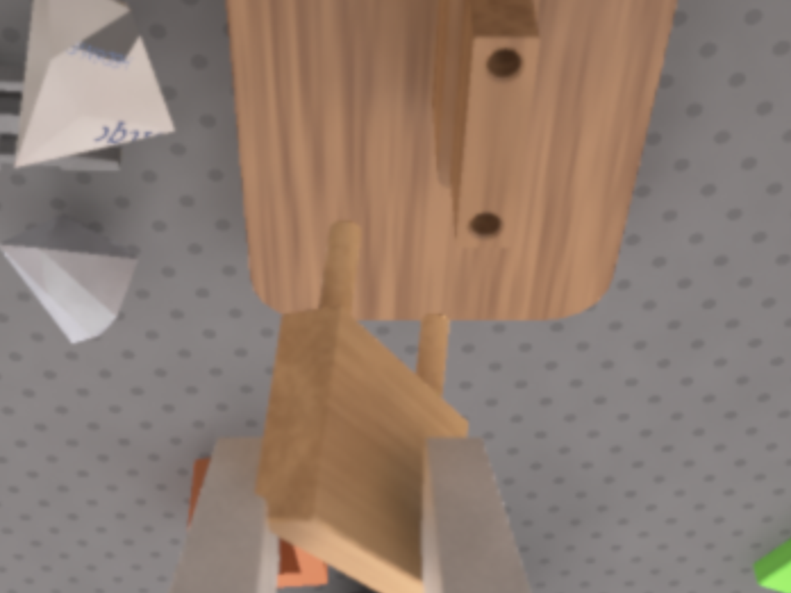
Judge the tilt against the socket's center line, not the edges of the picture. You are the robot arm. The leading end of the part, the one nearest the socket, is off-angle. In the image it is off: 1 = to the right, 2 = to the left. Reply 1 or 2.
1
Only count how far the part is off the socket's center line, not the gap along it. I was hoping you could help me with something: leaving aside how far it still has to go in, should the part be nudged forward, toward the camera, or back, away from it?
forward
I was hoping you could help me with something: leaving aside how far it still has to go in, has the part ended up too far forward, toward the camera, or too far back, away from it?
back
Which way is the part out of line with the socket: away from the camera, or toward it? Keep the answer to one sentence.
It is out of line away from the camera.
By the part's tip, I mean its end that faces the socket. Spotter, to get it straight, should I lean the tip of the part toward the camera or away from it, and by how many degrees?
Away from the camera, 17°
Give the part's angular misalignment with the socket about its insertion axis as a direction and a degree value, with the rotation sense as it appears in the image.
anticlockwise 28 deg
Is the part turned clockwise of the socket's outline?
No.
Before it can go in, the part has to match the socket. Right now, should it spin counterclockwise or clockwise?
clockwise
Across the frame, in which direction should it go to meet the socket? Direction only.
right
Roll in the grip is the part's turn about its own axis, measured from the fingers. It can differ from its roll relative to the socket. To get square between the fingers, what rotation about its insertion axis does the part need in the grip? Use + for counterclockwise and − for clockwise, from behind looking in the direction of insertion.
-29°
